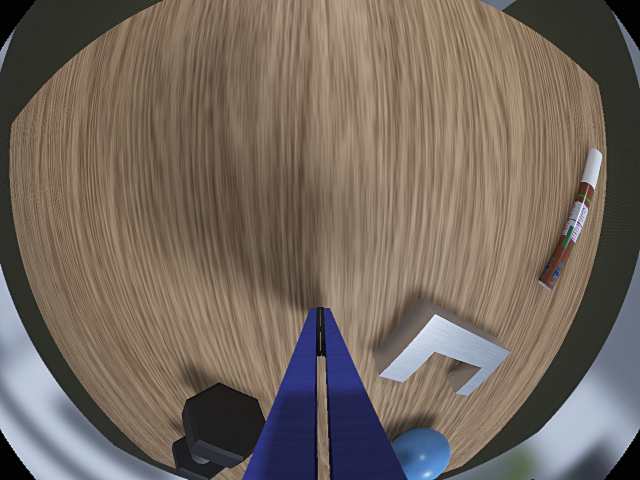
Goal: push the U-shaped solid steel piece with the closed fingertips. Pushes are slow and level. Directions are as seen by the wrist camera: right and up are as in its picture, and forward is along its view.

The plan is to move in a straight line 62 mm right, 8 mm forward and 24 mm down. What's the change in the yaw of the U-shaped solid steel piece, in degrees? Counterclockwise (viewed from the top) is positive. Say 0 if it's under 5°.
0

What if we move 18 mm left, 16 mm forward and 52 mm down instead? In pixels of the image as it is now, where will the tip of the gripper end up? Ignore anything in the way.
(294, 375)

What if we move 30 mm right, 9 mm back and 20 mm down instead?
(373, 352)

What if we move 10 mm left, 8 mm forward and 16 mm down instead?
(303, 335)

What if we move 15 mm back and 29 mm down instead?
(320, 373)

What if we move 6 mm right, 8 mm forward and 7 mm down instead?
(330, 321)

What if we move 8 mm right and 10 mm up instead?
(334, 297)
